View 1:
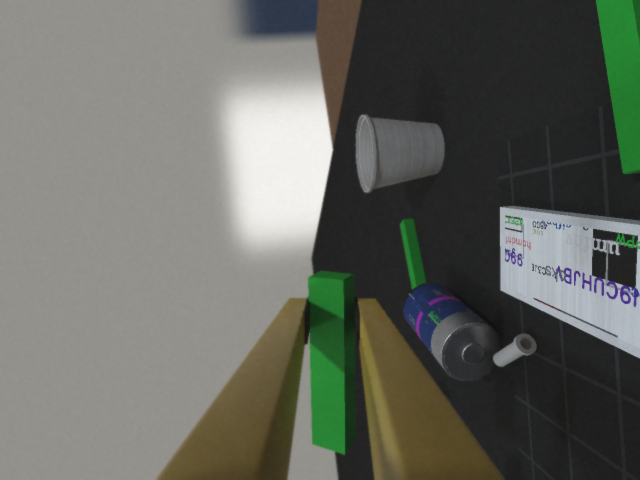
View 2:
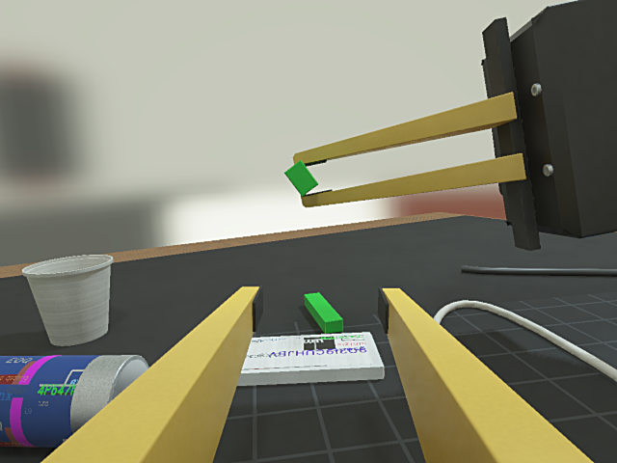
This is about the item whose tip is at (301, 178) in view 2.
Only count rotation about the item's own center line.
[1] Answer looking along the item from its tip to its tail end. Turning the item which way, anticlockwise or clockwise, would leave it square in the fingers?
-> clockwise
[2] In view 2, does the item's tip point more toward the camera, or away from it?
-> toward
